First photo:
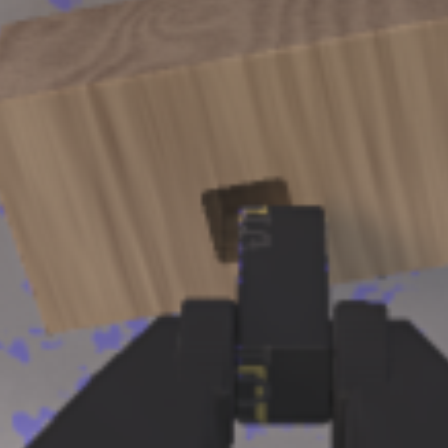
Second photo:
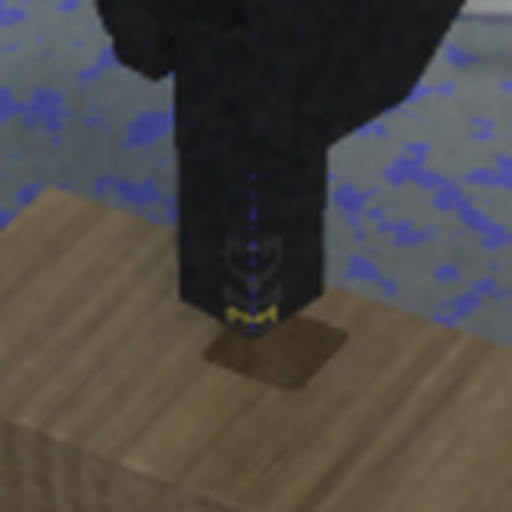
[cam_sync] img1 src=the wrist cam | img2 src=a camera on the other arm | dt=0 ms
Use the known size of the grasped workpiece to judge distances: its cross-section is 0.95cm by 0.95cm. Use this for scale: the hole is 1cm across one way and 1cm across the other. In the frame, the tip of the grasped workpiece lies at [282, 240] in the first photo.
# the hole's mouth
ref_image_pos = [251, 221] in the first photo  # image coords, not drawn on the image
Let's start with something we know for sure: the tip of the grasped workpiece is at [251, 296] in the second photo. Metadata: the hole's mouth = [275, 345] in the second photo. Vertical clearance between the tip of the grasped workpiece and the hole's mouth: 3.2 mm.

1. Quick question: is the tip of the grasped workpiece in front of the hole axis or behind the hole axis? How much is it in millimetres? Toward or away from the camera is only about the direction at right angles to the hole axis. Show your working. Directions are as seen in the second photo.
The second photo: tip at [251, 296], hole at [275, 345]
The first photo: tip at [282, 240], hole at [251, 221]
Let g be the gap along the axis, d the offset away from the second photo's camera, and s the offset to the right in the second photo
s ≈ -2.2 mm
In the second photo it looks 4.2 mm out along the axis: 0.79 g + 0.61 d = 4.2
In the first photo it looks 3.6 mm across the axis (right is positive): 0.71 d - 0.7 s = 3.6
Solving: g = 3.1 mm, d = 2.9 mm
=> behind, 2.9 mm

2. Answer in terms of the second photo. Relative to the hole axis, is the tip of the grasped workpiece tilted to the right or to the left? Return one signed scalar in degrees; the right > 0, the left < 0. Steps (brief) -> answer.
Tip at [251, 296]
10 mm back along its center line: [251, 199]
If it were straight, that would be at [253, 200]
The difference has a component of 1.9 px to the left
At about 11.82 px/mm, that's 1.9 / 11.82 = 0.2 mm
Its rear end leans asin(0.2 / 10) = 1° that way, so its tip points to the right
=> +1

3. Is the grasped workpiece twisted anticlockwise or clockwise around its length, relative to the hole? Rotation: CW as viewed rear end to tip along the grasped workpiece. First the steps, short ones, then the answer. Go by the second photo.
Across its tip, its midline runs from [212, 274] to [291, 318]
Matched to the hole, that would run from [204, 280] to [299, 312]
So it's rolled about 13° clockwise
=> clockwise

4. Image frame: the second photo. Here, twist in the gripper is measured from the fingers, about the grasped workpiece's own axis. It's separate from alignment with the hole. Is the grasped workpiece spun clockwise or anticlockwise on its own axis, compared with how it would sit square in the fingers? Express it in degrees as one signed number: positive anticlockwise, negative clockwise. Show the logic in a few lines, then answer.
Across its tip, its midline runs from [212, 274] to [291, 318]
Square in the fingers, that would run from [212, 274] to [291, 318]
So it's rolled about 0°
=> 0
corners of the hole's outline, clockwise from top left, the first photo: [198, 191], [285, 176], [302, 250], [218, 265]
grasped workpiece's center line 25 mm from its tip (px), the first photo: [283, 367]
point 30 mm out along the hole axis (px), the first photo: [242, 373]
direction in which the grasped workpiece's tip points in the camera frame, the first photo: [-0.04, -0.52, 0.85]
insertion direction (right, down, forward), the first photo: [-0.02, -0.53, 0.85]
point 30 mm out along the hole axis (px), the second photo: [282, 46]
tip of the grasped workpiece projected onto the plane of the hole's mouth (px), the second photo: [251, 325]
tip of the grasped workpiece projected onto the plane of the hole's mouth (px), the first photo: [282, 227]

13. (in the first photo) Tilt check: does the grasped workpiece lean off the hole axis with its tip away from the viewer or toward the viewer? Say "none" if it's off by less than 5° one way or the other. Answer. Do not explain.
none
